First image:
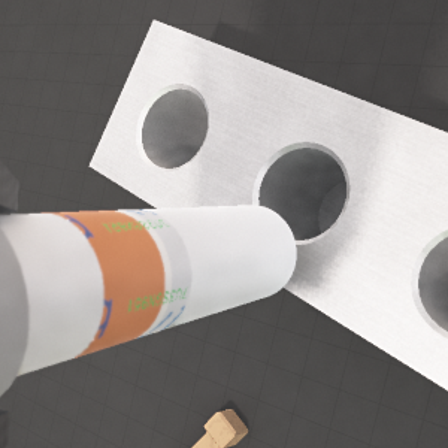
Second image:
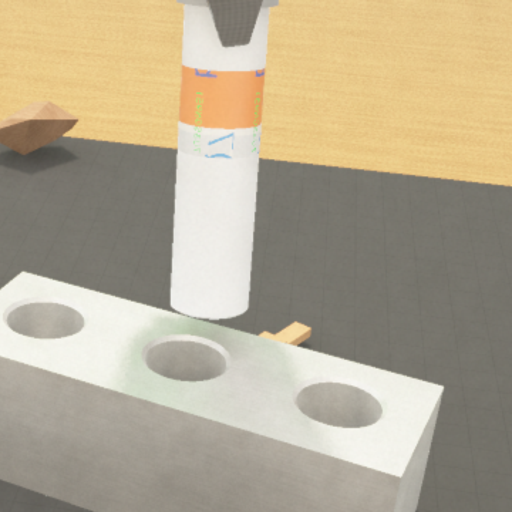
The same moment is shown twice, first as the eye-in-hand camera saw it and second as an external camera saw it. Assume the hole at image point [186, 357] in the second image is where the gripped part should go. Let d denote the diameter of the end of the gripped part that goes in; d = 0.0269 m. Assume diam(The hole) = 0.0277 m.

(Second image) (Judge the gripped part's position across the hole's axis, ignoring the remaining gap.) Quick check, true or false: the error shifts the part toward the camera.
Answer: False

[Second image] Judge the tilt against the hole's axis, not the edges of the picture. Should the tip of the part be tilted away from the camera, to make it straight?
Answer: Yes

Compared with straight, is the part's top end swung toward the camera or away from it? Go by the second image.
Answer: The top end is swung away from the camera.

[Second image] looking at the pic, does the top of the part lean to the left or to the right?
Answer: left

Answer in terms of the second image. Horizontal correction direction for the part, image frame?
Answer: left

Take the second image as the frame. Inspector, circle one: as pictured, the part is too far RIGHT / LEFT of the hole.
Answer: Right

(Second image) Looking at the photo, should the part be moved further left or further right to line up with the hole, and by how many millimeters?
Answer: Further left, 6.0 mm
